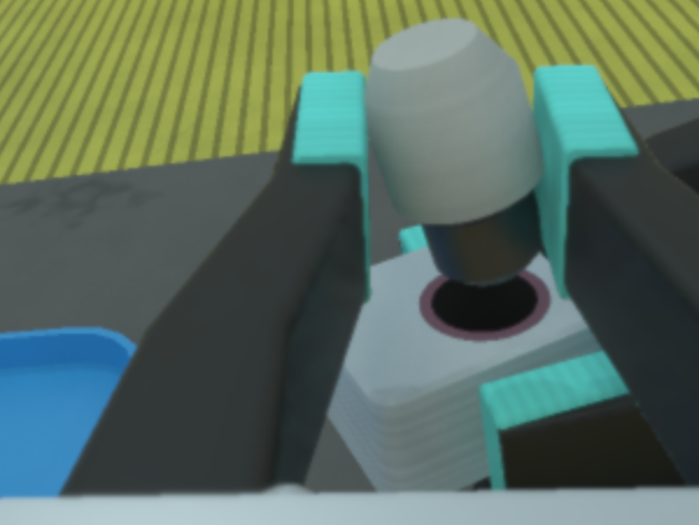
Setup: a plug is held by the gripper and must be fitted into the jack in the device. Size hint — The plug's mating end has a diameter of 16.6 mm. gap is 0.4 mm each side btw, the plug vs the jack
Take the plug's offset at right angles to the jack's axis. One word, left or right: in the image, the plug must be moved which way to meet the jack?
left
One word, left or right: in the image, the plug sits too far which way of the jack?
right
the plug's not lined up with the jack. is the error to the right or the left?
to the right
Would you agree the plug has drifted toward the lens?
Yes
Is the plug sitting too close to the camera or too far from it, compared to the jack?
Too close
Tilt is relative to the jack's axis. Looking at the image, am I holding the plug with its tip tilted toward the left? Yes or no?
No
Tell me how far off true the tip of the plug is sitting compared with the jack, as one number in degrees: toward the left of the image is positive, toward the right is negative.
-10°
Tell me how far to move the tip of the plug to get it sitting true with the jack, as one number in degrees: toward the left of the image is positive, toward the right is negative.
10°
